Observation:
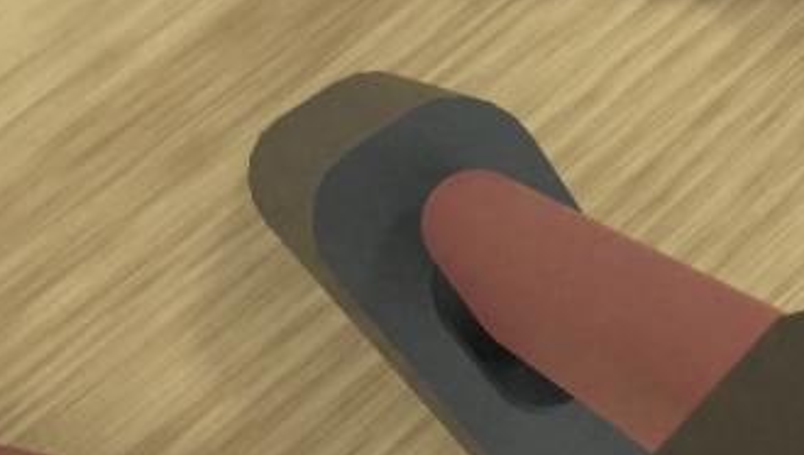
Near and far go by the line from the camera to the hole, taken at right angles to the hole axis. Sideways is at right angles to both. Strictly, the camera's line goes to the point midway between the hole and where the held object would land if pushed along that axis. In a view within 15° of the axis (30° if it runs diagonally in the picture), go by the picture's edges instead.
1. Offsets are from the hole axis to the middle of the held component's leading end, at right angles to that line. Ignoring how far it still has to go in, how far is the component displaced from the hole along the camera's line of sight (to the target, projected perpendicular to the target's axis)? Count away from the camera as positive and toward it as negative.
-11.0 mm
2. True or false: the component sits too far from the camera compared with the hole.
False
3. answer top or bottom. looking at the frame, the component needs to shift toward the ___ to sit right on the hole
bottom
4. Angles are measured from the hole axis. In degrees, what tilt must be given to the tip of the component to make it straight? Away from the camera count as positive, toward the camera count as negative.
+3°
